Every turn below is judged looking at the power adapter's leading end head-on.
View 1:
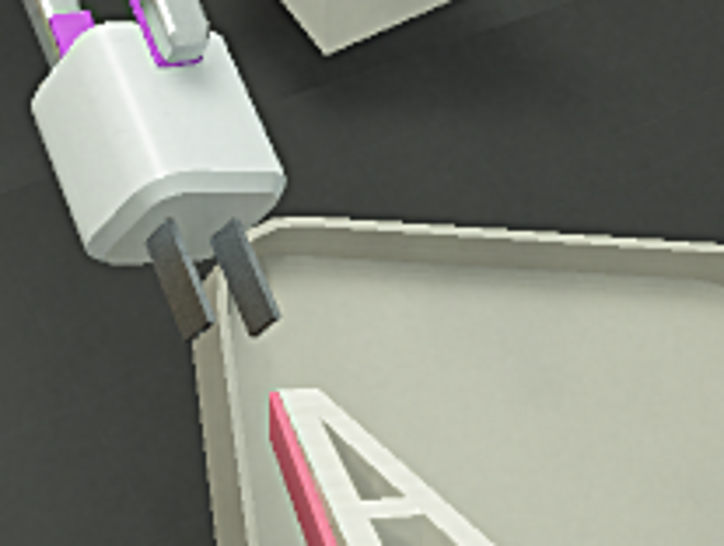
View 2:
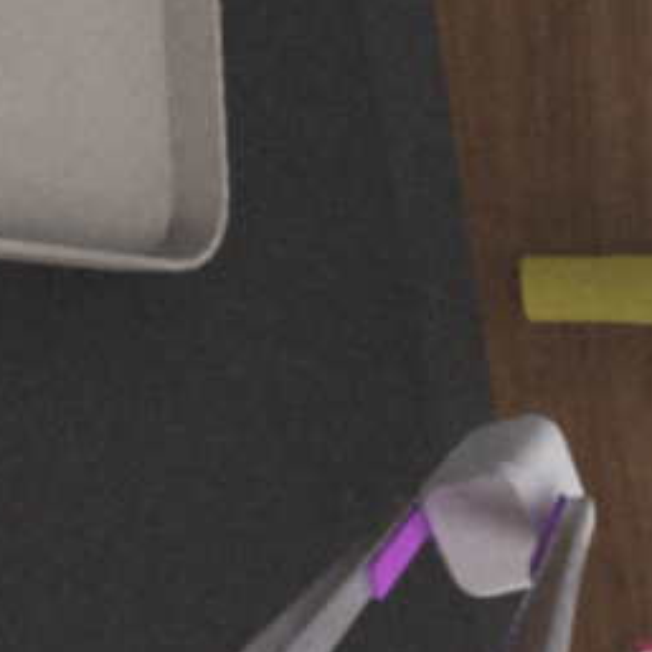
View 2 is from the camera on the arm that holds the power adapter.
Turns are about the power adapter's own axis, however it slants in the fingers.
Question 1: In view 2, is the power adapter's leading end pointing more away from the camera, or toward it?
away
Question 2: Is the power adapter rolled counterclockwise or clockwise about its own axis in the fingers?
clockwise
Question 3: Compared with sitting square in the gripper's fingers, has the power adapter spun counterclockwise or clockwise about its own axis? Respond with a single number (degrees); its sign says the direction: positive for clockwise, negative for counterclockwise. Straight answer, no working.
16
